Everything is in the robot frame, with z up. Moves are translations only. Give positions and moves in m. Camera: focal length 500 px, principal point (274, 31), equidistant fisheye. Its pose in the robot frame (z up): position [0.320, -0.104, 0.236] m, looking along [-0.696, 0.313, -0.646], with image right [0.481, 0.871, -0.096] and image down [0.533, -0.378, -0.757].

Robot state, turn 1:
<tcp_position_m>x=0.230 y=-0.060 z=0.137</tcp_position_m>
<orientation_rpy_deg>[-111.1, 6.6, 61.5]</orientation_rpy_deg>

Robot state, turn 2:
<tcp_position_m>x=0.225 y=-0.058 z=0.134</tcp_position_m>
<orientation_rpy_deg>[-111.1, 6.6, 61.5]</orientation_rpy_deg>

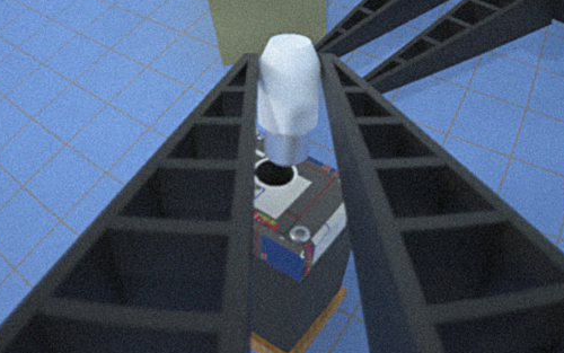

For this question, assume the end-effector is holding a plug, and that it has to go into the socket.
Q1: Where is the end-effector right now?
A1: x=0.225 y=-0.058 z=0.134
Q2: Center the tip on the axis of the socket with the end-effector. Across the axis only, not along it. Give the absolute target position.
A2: x=0.213 y=-0.055 z=0.132
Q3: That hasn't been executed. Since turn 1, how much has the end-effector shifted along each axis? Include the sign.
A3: x=-0.005 y=0.002 z=-0.003
